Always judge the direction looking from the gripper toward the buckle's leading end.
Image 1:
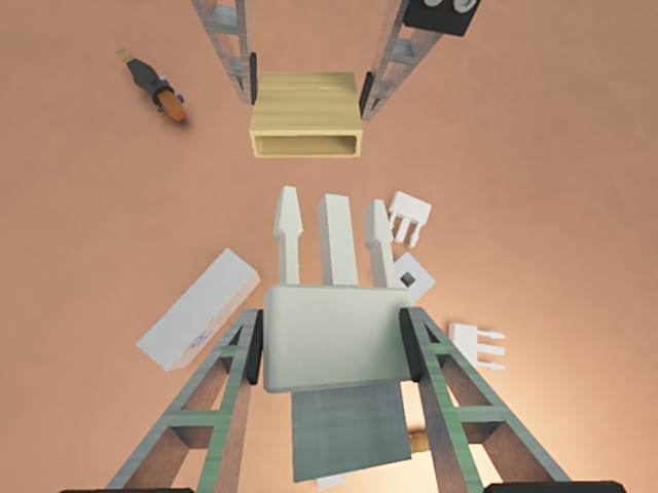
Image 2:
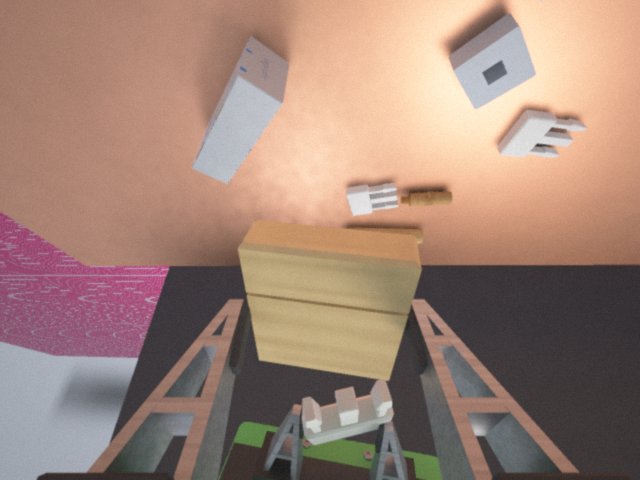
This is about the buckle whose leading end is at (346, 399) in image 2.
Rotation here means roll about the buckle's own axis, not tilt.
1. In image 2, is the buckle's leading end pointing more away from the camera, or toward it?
Toward
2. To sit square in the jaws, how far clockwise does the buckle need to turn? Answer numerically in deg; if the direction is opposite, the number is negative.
-20
